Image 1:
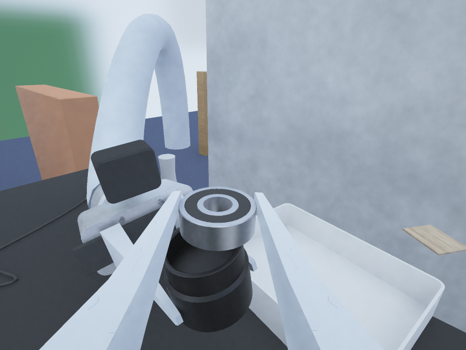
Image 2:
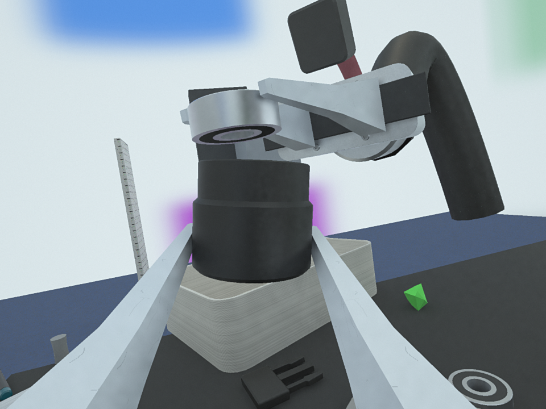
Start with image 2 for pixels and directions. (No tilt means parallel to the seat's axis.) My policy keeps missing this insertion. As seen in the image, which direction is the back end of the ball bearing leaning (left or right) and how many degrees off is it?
Left, 10 degrees
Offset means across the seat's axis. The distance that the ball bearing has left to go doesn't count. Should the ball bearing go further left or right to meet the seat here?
right
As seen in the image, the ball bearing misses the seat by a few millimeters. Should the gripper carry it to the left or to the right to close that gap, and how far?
To the right, 6 mm
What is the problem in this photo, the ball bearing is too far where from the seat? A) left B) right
A
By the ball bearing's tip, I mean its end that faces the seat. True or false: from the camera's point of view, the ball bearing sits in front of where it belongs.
False
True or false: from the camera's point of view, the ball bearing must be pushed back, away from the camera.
False
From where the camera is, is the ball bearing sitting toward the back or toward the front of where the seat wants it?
back
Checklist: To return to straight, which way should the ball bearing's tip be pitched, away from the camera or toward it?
The tip should be pitched 2° away from the camera.
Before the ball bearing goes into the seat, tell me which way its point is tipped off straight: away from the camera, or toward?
Toward
